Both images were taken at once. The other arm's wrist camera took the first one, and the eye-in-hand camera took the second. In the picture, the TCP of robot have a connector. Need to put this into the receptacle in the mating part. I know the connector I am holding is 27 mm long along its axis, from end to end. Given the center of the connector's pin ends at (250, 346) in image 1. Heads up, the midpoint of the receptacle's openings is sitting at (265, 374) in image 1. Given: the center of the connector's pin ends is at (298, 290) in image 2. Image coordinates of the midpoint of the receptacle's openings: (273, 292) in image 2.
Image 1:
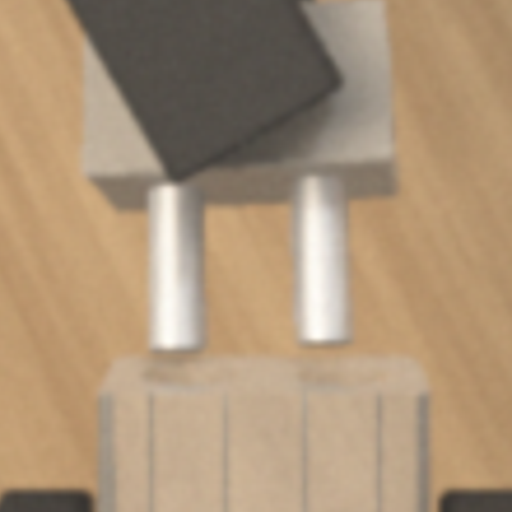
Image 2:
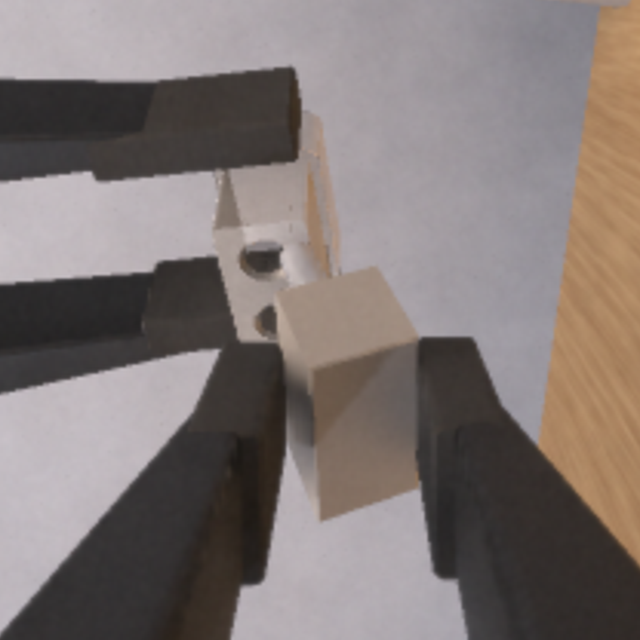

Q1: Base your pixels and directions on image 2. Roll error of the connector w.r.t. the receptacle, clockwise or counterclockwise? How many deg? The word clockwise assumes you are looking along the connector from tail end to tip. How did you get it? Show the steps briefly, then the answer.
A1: Across its tip, its midline runs from (283, 294) to (314, 286)
Matched to the receptacle, that would run from (283, 295) to (314, 284)
So it's rolled about 6° clockwise
Final answer: 6° clockwise
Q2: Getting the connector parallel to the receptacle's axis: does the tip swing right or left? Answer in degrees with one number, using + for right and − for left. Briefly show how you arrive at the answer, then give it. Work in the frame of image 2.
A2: Tip at (298, 290)
20 mm back along its center line: (347, 391)
If it were straight, that would be at (291, 408)
The difference has a component of 54.0 px right
At about 8.26 px/mm, that's 54.0 / 8.26 = 6.5 mm
Its tail end leans asin(6.5 / 20) = 19° that way, so its tip points left
Final answer: +19
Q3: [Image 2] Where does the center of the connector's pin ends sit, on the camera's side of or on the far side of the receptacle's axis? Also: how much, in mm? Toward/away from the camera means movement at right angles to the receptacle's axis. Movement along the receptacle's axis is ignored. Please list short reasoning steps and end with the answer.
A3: Image 2: tip at (298, 290), receptacle at (273, 292)
Image 1: tip at (250, 346), receptacle at (265, 374)
Let g be the gap along the axis, d the offset away from image 2's camera, and s the offset to the right in image 2
s ≈ 3.5 mm
In image 2 it looks -0.5 mm out along the axis: 0.7 g + 0.71 d - 0.01 s = -0.5
In image 1 it looks 2.2 mm out along the axis: 0.98 g - 0.05 d + 0.21 s = 2.2
Solving: g = 1.4 mm, d = -2.0 mm
Final answer: 2.0 mm to the camera's side
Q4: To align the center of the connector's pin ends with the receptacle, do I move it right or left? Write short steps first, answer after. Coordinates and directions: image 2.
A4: Tip at (298, 290), receptacle at (273, 292)
Gap along the axis ≈ 1.4 mm
Pushed straight in, it lands at (299, 283)
Its miss has a component of 25.3 px right
Scale that way ≈ 7.19 px/mm
Offset = 25.3 / 7.19 = 3.5 mm
Final answer: Left
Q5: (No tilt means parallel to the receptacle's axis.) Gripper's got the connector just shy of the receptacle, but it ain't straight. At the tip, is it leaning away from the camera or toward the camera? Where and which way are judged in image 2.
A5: Away
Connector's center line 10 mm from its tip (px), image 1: (247, 225)
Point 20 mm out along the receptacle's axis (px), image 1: (265, 118)
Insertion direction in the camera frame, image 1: [0.00, 1.00, 0.00]
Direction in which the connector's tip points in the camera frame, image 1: [0.03, 0.94, -0.34]
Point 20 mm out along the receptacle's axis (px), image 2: (262, 409)
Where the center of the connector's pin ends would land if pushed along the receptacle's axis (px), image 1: (250, 363)
